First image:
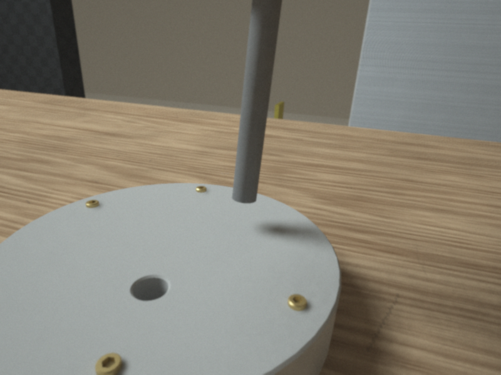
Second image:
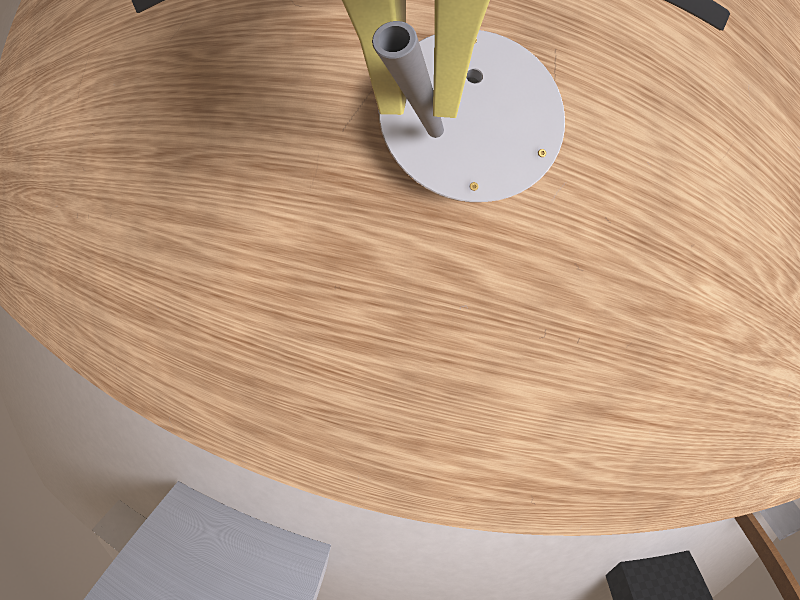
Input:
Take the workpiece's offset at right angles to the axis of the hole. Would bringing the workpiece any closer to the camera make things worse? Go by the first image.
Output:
No

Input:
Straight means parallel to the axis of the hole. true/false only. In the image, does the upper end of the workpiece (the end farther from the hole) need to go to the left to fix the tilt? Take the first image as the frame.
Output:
true

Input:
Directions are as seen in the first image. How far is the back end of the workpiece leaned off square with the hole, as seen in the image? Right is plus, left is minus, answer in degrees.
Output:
3.8°

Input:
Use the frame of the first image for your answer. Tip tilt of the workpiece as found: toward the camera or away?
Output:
As found, the tip is tilted 2.6° toward the camera.

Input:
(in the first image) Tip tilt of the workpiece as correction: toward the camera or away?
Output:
As correction, the tip should be tilted 2.6° away from the camera.

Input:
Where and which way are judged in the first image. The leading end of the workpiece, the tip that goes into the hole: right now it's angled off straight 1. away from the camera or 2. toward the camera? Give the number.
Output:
2

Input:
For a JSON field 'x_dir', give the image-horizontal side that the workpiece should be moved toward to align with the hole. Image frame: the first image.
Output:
left
